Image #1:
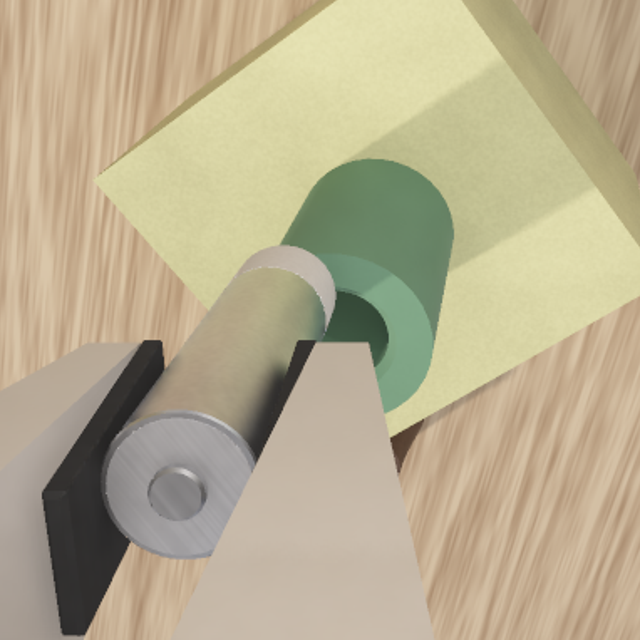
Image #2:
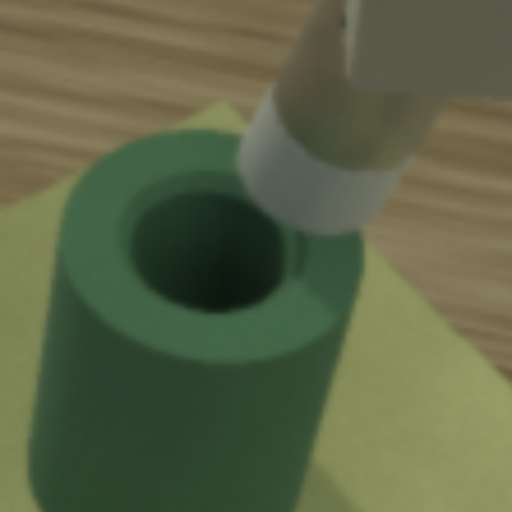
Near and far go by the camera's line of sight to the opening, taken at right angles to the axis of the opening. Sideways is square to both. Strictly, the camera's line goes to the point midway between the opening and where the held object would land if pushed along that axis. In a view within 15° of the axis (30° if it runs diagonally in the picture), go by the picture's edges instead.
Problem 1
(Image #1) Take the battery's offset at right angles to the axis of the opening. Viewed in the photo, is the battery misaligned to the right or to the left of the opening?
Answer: Left
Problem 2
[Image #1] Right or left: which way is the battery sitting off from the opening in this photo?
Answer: left
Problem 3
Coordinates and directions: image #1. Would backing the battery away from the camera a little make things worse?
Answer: No
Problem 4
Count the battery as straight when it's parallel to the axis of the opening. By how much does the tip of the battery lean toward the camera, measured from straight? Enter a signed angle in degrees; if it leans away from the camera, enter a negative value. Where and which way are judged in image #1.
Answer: -11°
